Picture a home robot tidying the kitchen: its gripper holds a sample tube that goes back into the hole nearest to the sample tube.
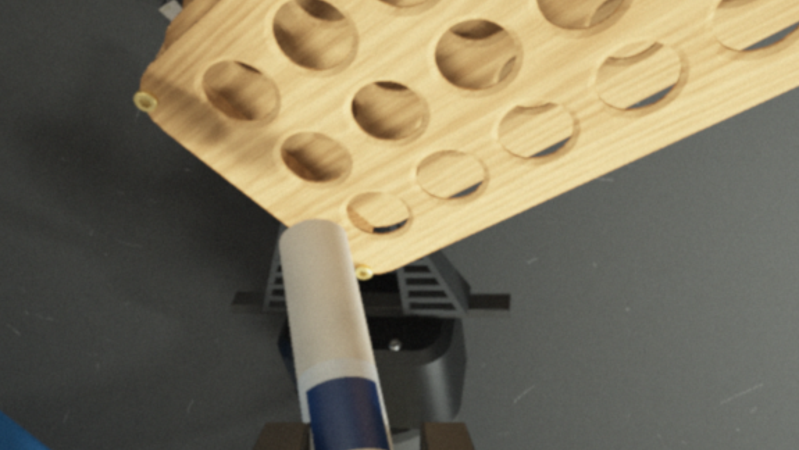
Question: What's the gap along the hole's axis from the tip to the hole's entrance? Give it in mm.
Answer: 24 mm
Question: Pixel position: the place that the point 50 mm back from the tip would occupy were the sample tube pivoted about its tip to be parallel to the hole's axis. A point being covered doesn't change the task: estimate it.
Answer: (276, 402)
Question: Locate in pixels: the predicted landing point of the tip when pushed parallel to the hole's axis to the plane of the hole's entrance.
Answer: (326, 179)
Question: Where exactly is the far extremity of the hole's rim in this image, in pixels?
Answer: (308, 184)
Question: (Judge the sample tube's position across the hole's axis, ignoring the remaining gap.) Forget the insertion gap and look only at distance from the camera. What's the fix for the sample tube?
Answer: Move it toward the camera.
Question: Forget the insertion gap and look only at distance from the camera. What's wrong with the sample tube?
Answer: Too far from the camera.
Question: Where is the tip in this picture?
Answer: (312, 239)
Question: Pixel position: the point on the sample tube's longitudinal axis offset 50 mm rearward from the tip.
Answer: (341, 399)
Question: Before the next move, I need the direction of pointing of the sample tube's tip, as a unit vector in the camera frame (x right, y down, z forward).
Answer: [-0.19, -0.79, 0.59]
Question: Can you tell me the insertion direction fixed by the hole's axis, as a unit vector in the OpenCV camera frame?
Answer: [0.10, -0.80, 0.60]
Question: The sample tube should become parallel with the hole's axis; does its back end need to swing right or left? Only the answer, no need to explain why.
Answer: Left
